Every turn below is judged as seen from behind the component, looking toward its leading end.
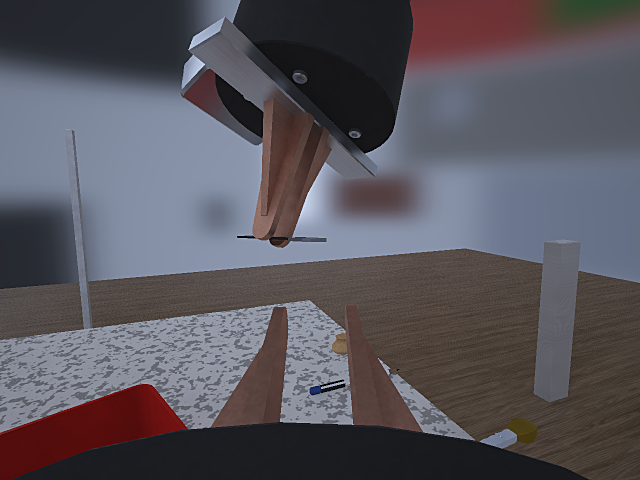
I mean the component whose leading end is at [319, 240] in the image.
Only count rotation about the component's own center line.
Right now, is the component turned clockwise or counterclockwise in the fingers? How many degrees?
19 deg clockwise

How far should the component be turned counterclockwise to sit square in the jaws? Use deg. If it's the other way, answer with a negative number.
19
